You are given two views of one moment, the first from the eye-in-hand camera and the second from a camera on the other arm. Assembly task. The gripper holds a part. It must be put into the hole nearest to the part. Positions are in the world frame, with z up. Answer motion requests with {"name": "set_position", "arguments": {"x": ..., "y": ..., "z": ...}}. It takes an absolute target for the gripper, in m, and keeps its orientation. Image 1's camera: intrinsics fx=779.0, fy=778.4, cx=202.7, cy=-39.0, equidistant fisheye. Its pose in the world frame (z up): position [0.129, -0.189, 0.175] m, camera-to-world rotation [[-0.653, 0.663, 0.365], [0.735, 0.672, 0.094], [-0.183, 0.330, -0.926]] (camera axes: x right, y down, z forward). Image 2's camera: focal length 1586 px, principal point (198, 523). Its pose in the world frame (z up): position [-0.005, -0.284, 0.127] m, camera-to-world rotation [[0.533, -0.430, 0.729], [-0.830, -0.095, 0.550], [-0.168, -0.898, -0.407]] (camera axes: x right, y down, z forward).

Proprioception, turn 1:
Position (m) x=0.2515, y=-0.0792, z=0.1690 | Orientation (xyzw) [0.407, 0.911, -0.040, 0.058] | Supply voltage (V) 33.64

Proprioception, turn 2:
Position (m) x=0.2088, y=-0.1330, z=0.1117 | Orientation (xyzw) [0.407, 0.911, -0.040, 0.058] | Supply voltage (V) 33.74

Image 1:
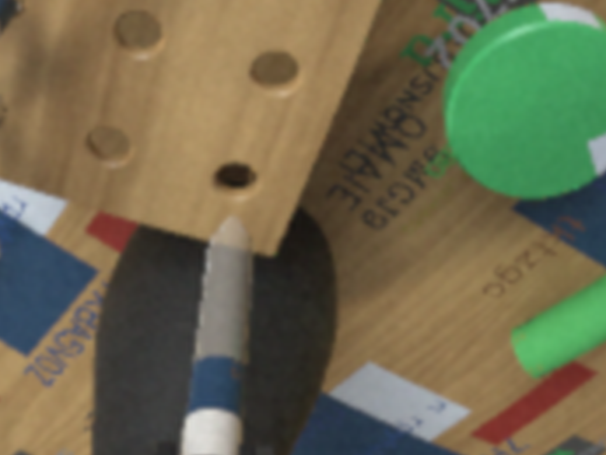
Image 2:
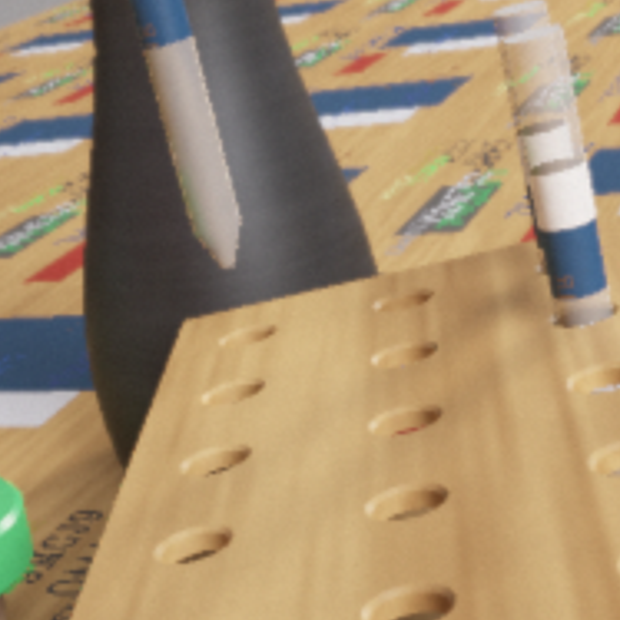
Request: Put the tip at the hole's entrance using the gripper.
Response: {"name": "set_position", "arguments": {"x": 0.2095, "y": -0.1342, "z": 0.0993}}
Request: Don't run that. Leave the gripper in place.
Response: {"name": "set_position", "arguments": {"x": 0.2088, "y": -0.1330, "z": 0.1117}}
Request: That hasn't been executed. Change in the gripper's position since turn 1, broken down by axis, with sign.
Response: x=-0.0427, y=-0.0538, z=-0.0573
